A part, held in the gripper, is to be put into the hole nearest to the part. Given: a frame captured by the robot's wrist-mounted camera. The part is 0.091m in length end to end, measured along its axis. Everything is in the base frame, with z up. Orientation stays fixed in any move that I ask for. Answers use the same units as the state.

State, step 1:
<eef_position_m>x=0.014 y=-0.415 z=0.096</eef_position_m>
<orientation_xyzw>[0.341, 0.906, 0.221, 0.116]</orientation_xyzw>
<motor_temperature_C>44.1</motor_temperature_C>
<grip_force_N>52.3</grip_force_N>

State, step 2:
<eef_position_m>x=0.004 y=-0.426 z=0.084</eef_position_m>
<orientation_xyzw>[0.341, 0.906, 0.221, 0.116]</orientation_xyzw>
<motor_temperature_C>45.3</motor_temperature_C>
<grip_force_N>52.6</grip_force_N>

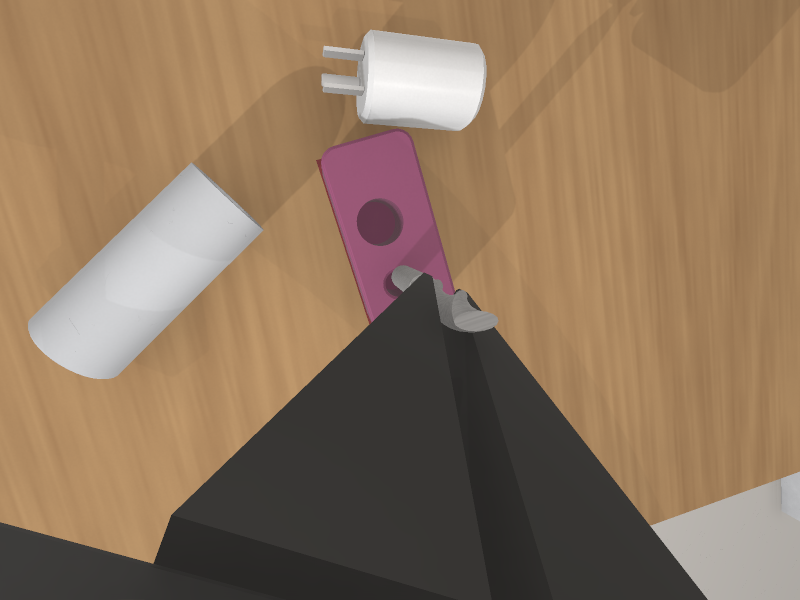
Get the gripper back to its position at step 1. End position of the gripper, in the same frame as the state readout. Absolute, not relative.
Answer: x=0.014 y=-0.415 z=0.096
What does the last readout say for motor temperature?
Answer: 45.3 C
